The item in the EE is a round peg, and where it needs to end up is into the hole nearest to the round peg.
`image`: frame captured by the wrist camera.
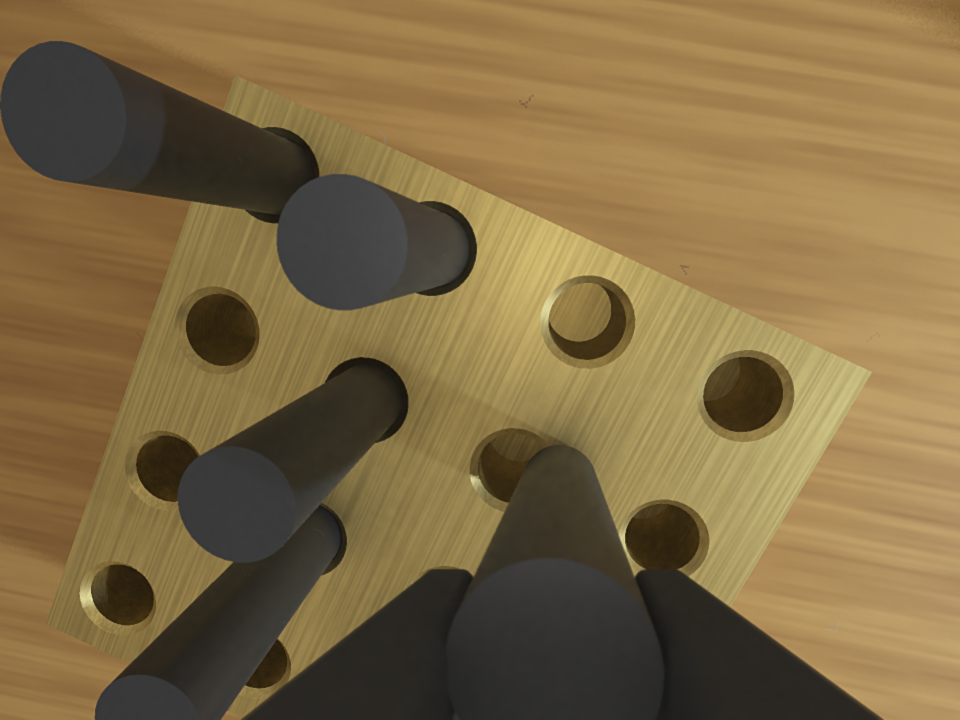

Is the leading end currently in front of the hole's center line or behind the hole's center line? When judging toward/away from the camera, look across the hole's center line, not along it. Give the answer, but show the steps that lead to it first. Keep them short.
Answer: Leading end at [559, 481], hole at [513, 471]
Gap along the axis ≈ 3.3 mm
Pushed straight in, it lands at [559, 477]
Its miss has a component of 4.0 px away from the viewer
Scale that way ≈ 3.58 px/mm
Offset = 4.0 / 3.58 = 1.1 mm
So: Behind
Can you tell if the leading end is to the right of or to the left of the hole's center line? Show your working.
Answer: Leading end at [559, 481], hole at [513, 471]
Gap along the axis ≈ 3.3 mm
Pushed straight in, it lands at [559, 477]
Its miss has a component of 45.8 px to the right
Scale that way ≈ 3.77 px/mm
Offset = 45.8 / 3.77 = 12.1 mm
So: Right
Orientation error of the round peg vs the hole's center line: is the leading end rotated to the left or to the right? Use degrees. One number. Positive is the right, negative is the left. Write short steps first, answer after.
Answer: Leading end at [559, 481]
50 mm back along its center line: [557, 524]
If it were straight, that would be at [567, 581]
The difference has a component of 11.0 px to the left
At about 5.6 px/mm, that's 11.0 / 5.6 = 2.0 mm
Its rear end leans asin(2.0 / 50) = 2° that way, so its leading end points to the right
So: +2
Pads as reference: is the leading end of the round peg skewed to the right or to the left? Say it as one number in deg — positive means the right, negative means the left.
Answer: +2
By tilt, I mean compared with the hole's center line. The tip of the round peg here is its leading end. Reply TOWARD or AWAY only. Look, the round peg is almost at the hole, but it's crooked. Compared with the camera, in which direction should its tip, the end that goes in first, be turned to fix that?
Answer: TOWARD
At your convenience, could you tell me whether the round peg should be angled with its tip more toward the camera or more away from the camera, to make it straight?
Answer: Toward
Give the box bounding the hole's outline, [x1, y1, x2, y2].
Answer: [477, 435, 550, 506]
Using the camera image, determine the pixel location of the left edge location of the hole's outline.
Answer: [477, 469]
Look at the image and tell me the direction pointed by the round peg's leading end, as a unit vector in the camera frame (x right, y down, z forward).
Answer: [0.12, 0.04, 0.99]
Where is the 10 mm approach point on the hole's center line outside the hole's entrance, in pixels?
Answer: [511, 484]
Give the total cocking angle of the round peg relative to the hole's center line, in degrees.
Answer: 12 degrees
